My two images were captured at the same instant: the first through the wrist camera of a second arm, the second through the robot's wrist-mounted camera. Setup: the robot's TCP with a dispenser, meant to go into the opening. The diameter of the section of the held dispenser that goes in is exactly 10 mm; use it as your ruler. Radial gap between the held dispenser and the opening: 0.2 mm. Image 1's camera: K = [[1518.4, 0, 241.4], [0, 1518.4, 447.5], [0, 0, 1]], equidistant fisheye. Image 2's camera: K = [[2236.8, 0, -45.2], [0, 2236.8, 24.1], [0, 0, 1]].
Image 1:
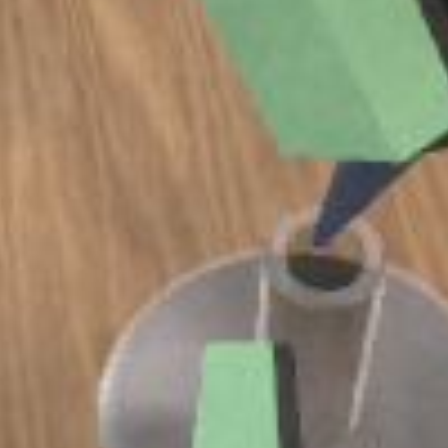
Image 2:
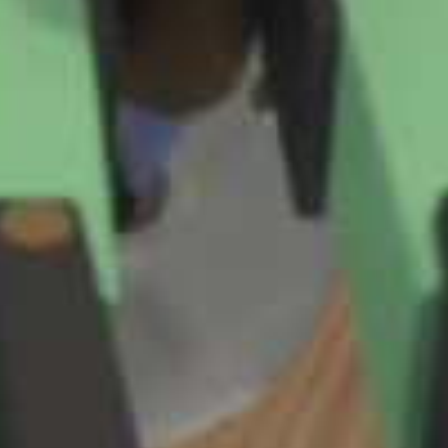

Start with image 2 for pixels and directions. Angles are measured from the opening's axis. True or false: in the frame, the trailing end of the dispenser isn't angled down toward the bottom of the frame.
True
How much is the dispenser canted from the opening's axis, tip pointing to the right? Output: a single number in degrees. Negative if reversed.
1
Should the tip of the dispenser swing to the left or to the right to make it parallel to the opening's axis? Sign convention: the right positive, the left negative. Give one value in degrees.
-1
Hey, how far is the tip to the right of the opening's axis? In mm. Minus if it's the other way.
1.6
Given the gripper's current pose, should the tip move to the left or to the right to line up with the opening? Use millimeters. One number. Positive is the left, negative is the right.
1.6
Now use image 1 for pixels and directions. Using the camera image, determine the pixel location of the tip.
[318, 241]
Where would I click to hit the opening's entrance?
[325, 255]
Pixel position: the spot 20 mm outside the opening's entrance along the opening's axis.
[337, 156]
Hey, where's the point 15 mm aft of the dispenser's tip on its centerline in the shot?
[351, 189]
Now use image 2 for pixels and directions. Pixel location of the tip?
[138, 182]
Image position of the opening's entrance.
[119, 184]
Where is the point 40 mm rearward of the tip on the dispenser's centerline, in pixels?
[174, 36]
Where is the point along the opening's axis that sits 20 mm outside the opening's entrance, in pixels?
[136, 175]
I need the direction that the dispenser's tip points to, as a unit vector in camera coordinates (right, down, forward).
[0.00, 0.37, 0.93]
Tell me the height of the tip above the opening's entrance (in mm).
4.6 mm
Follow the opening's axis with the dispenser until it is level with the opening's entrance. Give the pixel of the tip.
[134, 184]
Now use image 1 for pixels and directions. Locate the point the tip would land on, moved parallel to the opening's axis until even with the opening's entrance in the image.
[316, 262]
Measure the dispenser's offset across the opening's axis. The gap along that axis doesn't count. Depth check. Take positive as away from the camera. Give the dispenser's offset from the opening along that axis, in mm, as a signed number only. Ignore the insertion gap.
-1.2
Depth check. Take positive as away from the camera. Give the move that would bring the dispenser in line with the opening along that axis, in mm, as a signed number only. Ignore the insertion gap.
+1.2
